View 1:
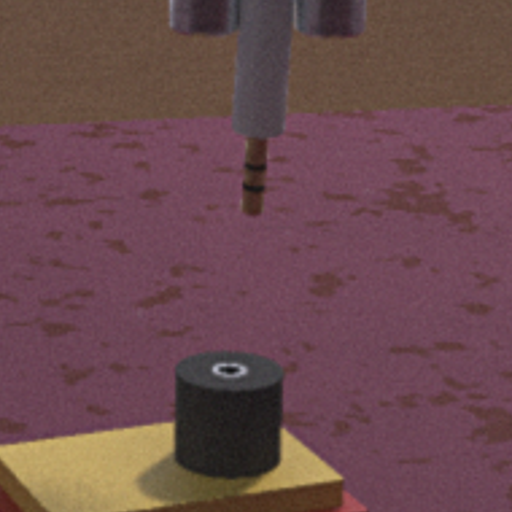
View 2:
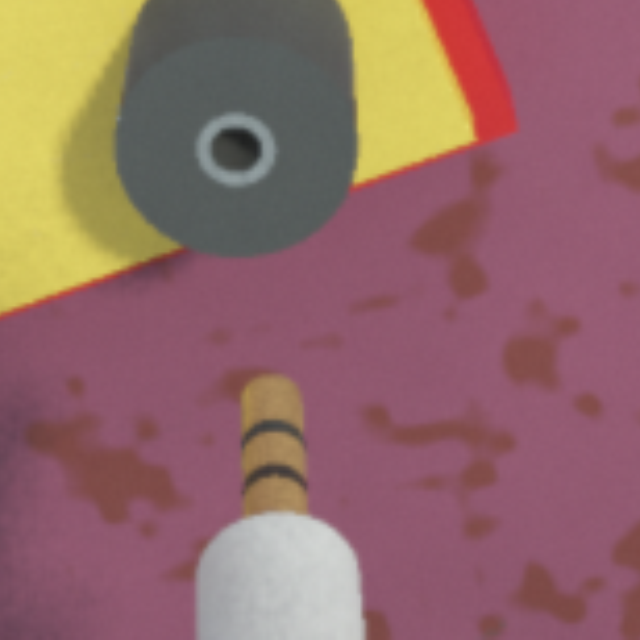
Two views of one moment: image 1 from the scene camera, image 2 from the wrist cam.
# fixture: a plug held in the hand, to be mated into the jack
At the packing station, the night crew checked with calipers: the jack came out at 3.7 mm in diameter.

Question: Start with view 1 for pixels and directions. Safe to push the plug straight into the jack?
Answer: Not yet. Swing the plug's back end 2° to the left and 3° further from the camera, pivoting on its leading end. Shift the plug 2.8 mm to the left and 0.7 mm further from the camera. Then push it straight in.
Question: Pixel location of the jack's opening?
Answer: (229, 370)
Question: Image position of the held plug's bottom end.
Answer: (252, 213)
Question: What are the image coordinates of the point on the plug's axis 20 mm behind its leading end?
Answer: (260, 92)
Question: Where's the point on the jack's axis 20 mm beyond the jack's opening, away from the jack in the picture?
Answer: (232, 251)
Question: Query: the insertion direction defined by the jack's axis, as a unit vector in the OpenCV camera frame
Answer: [-0.01, 0.97, 0.26]
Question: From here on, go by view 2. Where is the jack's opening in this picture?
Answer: (236, 149)
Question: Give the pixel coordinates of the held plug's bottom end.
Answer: (271, 394)
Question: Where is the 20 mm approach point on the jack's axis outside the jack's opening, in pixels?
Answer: (226, 315)
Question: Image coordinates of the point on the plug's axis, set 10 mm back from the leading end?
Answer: (275, 521)
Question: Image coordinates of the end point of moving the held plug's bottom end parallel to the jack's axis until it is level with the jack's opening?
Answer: (276, 160)
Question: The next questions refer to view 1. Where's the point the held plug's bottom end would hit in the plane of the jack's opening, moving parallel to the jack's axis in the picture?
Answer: (247, 372)
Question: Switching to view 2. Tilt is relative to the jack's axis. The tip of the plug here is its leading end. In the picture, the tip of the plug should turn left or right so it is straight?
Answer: right
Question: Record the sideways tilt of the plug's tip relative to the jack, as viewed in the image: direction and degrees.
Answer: Left, 2°
